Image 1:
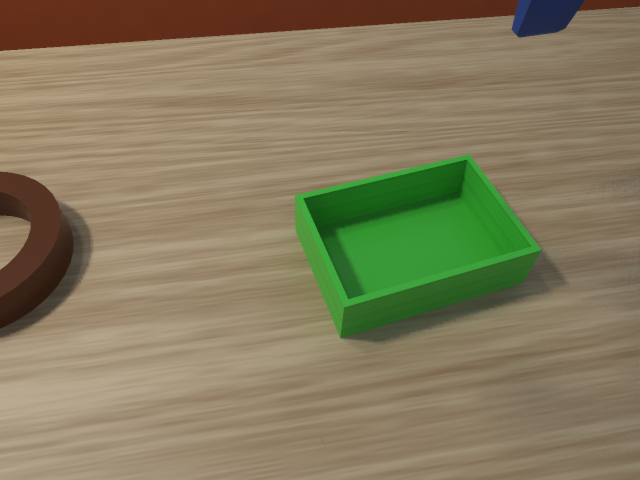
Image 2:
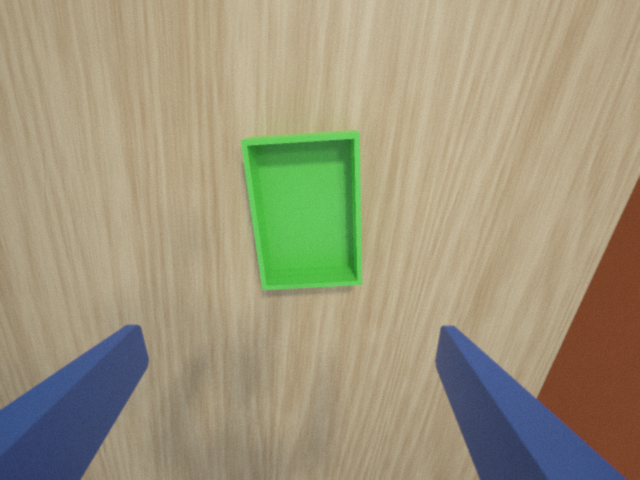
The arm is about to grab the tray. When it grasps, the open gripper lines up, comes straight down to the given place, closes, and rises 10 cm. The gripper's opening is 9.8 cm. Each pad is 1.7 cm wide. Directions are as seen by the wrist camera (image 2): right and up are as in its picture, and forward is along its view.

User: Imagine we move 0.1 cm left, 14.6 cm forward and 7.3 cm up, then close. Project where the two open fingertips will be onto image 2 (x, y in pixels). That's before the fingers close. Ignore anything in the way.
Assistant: (244, 191) and (368, 191)

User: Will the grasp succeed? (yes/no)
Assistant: yes
